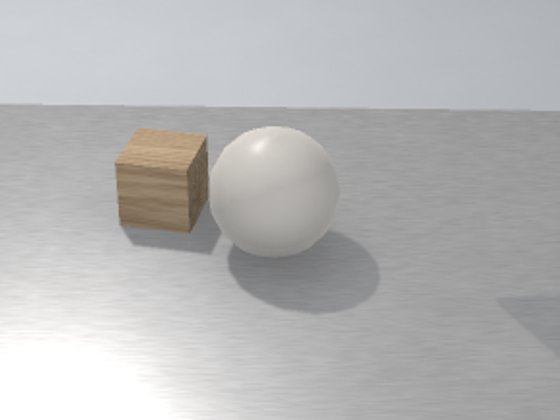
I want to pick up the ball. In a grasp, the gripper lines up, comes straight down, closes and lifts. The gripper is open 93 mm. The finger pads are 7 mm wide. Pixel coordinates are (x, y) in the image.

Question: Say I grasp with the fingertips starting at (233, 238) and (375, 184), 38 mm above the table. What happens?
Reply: It slips out as the fingers close.
